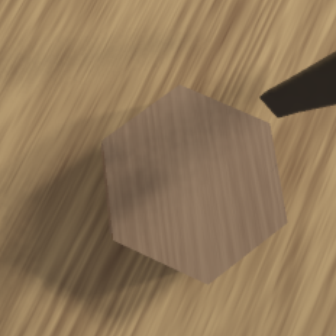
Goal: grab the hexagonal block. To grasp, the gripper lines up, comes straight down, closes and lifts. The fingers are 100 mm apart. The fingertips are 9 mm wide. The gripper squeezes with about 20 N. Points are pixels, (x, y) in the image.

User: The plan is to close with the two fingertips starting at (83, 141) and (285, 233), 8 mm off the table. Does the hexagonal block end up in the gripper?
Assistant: Yes
